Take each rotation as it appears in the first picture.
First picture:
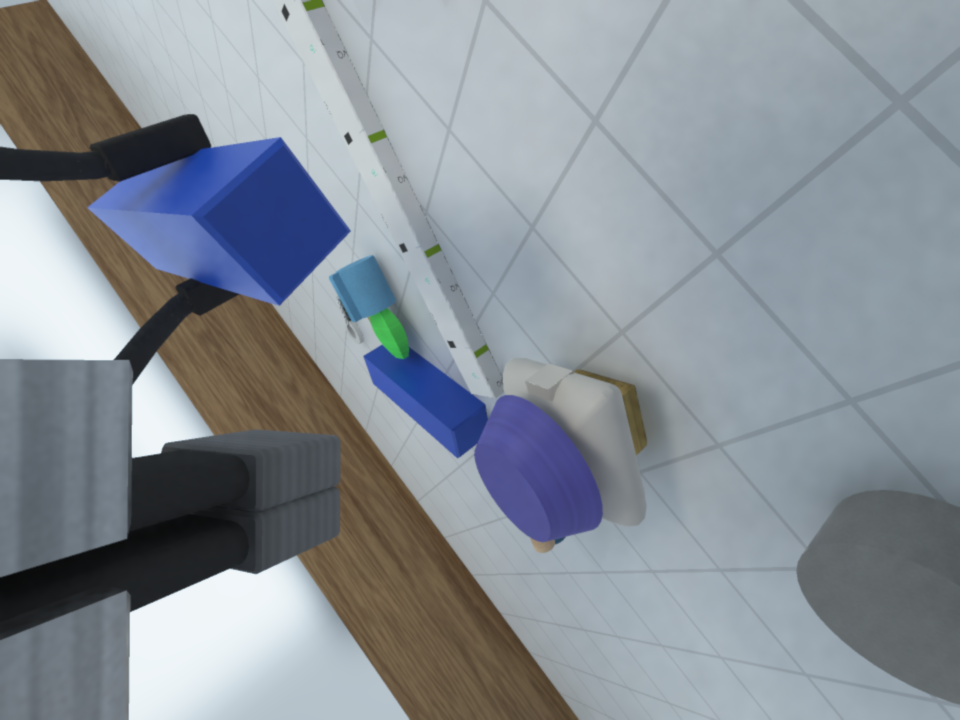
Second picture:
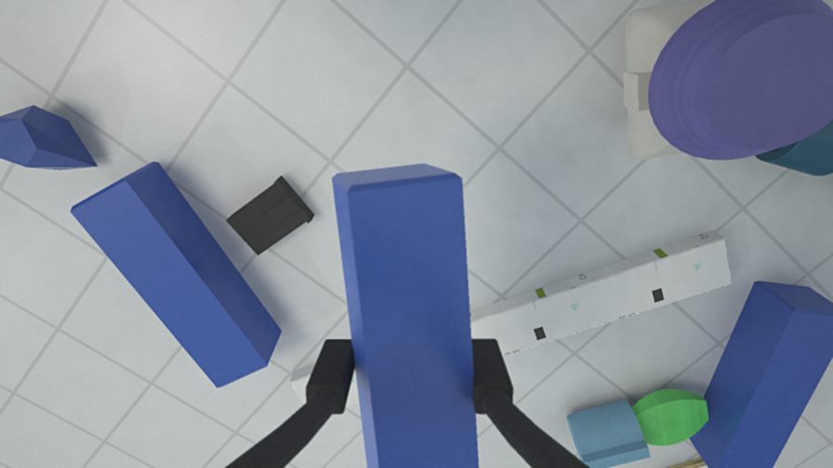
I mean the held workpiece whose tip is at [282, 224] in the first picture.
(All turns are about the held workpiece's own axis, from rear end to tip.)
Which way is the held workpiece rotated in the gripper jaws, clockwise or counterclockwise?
Counterclockwise

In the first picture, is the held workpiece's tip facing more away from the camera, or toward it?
Toward

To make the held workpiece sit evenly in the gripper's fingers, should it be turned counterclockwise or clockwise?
Clockwise
